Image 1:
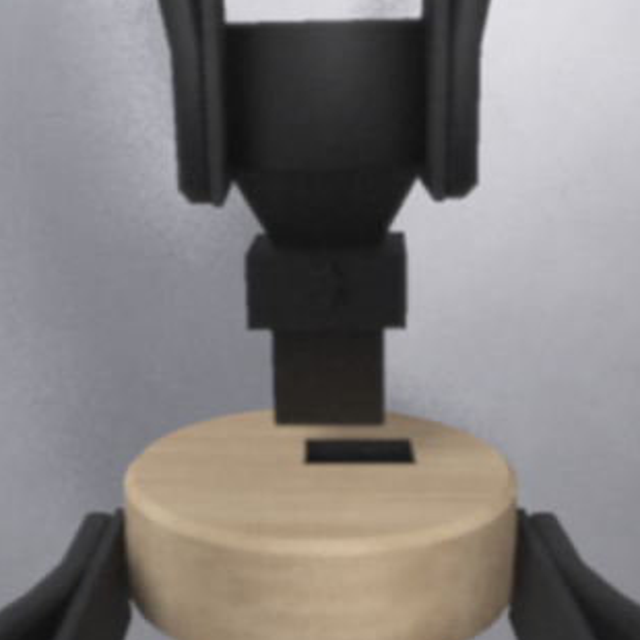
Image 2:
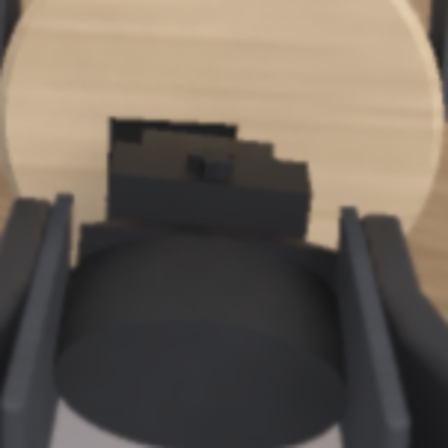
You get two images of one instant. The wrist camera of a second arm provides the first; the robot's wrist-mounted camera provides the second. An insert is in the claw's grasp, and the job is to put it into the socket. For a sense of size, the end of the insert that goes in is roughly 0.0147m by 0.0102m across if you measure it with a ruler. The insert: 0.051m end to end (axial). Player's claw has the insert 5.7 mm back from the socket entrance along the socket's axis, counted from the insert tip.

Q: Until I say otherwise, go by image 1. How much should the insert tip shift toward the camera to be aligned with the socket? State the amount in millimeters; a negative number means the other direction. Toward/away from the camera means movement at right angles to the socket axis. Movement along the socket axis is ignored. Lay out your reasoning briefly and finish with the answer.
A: Image 1: tip at (330, 414), socket at (358, 451)
Image 2: tip at (203, 176), socket at (171, 163)
Let g be the gap along the axis, d the offset away from image 1's camera, and s the offset to the right in image 1
s ≈ -3.9 mm
In image 1 it looks 5.0 mm out along the axis: 0.94 g + 0.34 d = 5.0
In image 2 it looks 1.0 mm out along the axis: 0.36 g + 0.93 d + 0.04 s = 1.0
Solving: g = 5.7 mm, d = -0.9 mm
=> -0.9
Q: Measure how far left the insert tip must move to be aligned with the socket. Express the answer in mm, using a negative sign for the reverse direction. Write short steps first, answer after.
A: Tip at (330, 414), socket at (358, 451)
Gap along the axis ≈ 5.7 mm
Pushed straight in, it lands at (330, 453)
Its miss has a component of 28.1 px left
Scale that way ≈ 7.23 px/mm
Offset = 28.1 / 7.23 = 3.9 mm
=> -3.9
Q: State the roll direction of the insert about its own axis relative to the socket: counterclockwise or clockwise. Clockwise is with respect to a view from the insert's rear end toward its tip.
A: clockwise
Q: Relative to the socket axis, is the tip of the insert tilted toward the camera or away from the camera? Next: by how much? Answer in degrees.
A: away, 2°
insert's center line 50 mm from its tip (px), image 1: (324, 32)
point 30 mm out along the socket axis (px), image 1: (361, 236)
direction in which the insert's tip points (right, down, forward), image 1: [0.02, 0.95, 0.30]
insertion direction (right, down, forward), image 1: [0.00, 0.96, 0.27]
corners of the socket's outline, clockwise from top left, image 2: (108, 116), (238, 123), (233, 209), (105, 202)
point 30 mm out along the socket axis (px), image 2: (157, 272)
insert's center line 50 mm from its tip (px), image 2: (200, 380)
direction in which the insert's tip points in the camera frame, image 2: [0.00, -0.22, 0.98]
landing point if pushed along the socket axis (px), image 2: (205, 158)
